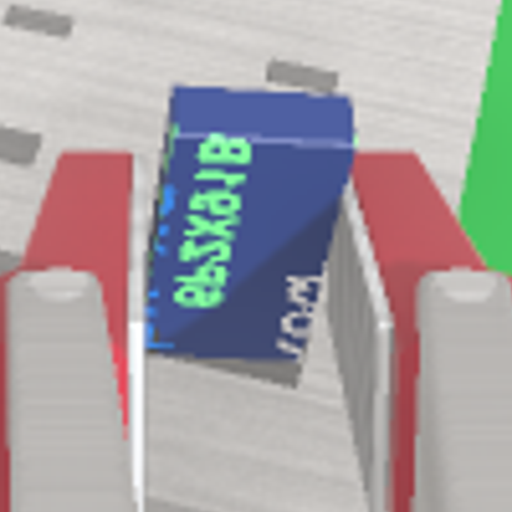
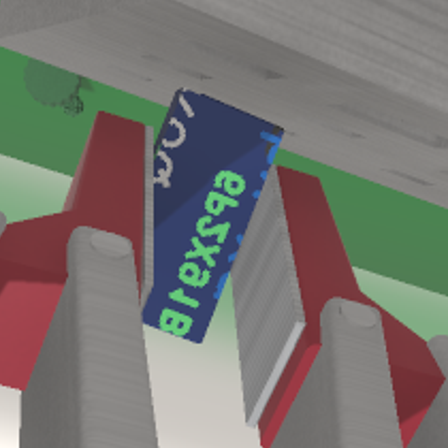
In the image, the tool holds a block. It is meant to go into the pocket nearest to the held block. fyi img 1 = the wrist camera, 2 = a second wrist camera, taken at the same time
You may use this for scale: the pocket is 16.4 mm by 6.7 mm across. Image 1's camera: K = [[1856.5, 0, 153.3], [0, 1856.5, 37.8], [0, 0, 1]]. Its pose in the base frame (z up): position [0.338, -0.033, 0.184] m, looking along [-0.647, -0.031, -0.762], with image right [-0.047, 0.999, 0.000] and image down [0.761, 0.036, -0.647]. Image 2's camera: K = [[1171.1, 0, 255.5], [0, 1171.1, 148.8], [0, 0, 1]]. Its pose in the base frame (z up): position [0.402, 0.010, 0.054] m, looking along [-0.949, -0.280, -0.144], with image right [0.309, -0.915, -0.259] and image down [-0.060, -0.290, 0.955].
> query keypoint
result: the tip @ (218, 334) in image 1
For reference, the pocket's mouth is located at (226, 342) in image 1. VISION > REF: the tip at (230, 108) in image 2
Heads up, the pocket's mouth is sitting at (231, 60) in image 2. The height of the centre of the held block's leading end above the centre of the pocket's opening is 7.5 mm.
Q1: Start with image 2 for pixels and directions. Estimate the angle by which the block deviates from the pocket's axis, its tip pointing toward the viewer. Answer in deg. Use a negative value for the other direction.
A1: 3
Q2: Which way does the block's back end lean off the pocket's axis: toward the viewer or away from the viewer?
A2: Away
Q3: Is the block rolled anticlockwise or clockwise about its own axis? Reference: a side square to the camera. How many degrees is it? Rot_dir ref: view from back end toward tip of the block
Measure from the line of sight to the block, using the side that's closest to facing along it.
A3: 11 degrees clockwise
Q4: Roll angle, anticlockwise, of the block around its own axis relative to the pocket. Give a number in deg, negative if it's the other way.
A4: 15
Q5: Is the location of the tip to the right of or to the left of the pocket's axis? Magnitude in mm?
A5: 1.8 mm right
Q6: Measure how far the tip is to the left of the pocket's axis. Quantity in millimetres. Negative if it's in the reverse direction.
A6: -1.8
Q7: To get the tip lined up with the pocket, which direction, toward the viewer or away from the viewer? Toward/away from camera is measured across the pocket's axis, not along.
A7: Away
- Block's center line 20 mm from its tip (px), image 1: (244, 206)
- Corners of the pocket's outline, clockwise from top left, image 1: (157, 297), (310, 333), (296, 388), (140, 351)
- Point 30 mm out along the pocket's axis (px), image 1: (235, 169)
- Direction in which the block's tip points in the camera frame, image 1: [-0.10, 0.69, 0.71]
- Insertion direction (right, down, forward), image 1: [0.00, 0.65, 0.76]
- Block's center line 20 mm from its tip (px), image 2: (179, 238)
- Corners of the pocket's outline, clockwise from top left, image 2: (173, 43), (194, 39), (288, 77), (265, 79)
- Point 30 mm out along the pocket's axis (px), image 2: (176, 257)
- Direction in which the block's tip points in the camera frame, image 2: [0.36, -0.93, 0.10]
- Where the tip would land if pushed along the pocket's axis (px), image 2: (244, 59)
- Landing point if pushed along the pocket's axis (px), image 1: (216, 373)
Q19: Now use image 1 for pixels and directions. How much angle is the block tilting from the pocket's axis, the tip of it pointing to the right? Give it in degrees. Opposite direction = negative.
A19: -5
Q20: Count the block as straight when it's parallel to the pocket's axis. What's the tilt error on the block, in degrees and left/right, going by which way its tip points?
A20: 5° left
